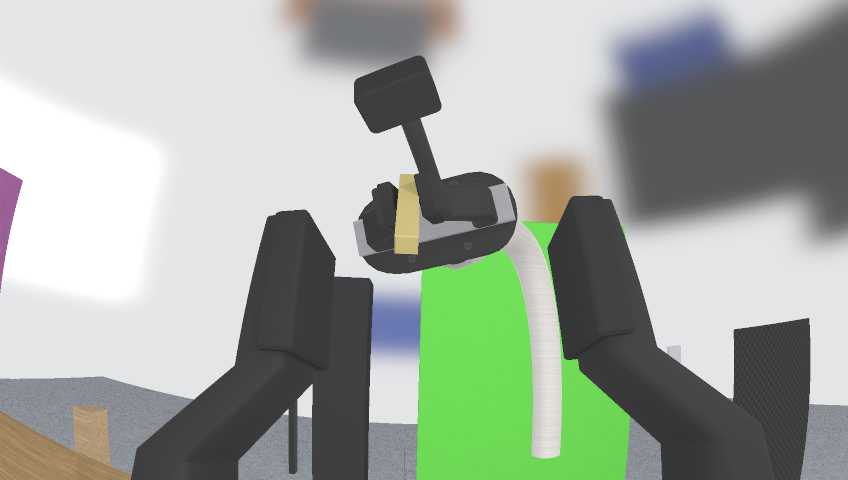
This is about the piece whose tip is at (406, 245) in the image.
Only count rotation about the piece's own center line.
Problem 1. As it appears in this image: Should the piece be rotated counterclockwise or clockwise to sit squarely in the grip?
counterclockwise
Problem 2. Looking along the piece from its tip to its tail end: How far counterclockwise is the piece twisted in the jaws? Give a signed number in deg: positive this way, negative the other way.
-20
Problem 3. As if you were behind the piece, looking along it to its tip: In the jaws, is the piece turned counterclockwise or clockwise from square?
counterclockwise
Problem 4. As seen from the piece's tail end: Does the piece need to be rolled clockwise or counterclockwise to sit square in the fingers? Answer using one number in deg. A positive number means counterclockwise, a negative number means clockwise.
-20
